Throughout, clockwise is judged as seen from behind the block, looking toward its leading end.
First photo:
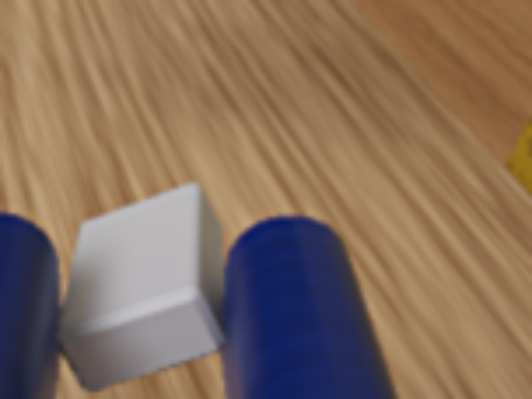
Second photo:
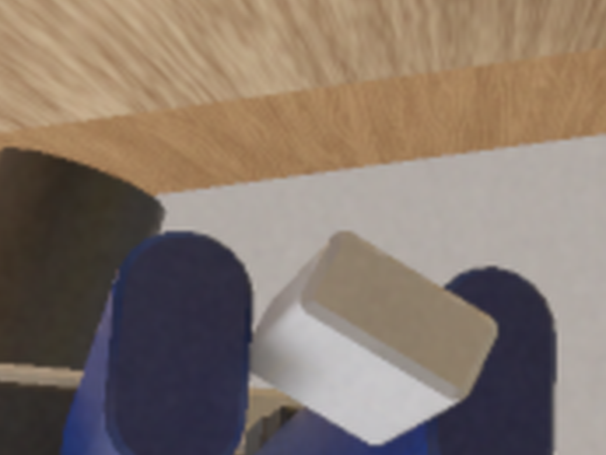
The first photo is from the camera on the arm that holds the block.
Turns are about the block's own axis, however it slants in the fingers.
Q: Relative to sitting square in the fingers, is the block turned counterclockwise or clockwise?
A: counterclockwise
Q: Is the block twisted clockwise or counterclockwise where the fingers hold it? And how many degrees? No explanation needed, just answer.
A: counterclockwise, 25°
